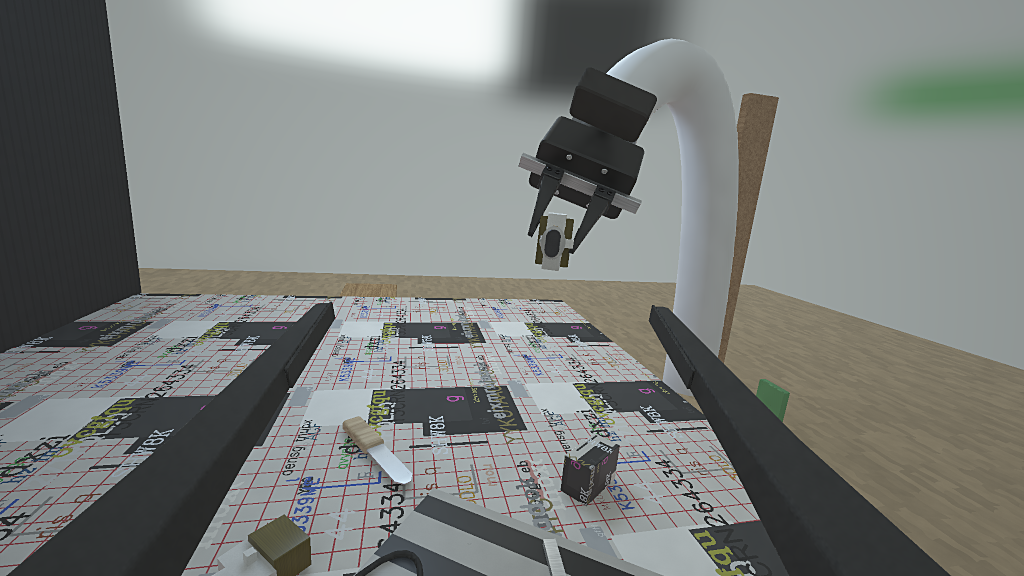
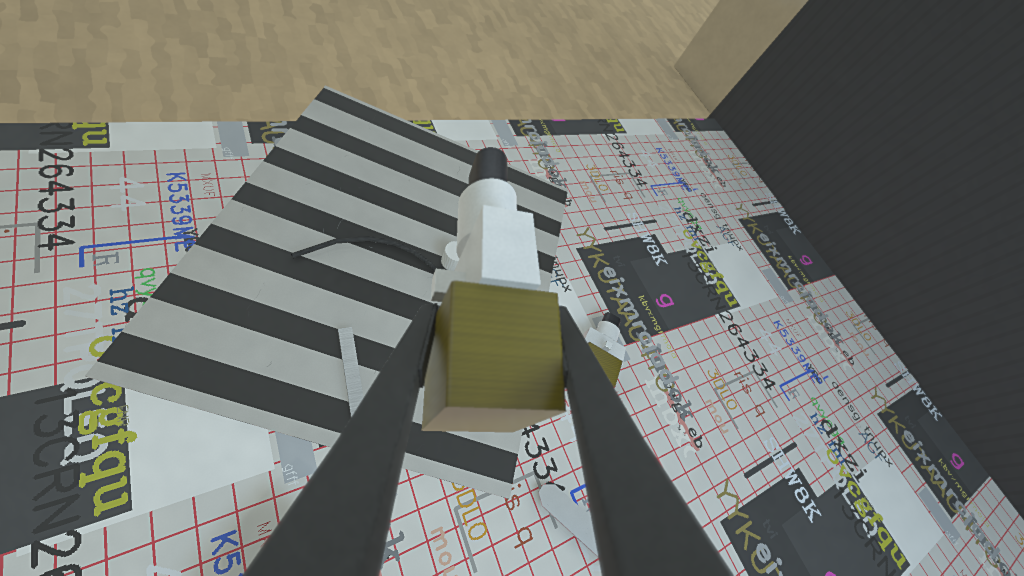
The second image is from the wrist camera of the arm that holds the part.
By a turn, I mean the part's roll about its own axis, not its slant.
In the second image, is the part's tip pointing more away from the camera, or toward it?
away
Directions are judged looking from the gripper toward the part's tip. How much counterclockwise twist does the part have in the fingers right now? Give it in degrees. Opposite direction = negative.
-16
